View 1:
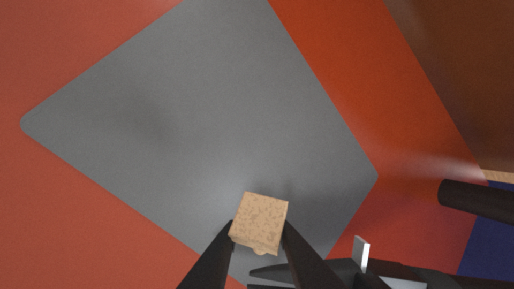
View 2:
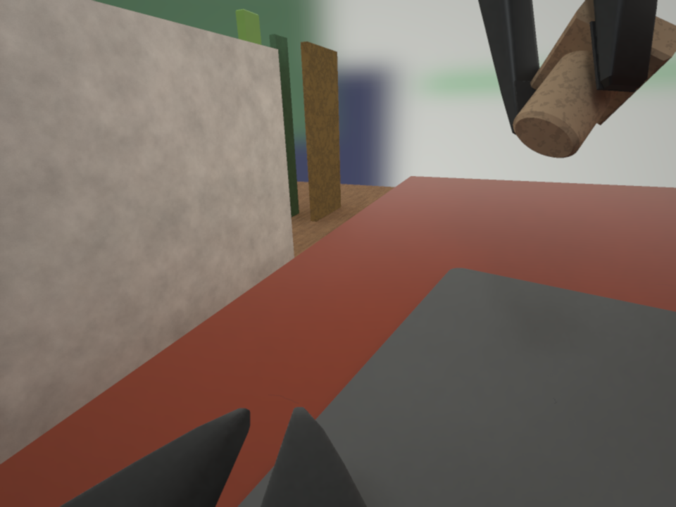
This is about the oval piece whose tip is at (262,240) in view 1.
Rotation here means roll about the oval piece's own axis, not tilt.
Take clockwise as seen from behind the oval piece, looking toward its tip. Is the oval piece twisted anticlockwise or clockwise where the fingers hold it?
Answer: clockwise

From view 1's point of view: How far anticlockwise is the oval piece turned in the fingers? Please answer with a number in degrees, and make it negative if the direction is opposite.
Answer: -19.4

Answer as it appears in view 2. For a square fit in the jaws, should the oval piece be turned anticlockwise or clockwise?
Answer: clockwise

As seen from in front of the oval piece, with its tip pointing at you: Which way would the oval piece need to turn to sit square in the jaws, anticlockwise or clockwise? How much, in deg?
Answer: 19.4° clockwise

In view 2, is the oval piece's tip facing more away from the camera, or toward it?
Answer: toward

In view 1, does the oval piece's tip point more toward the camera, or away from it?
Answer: away
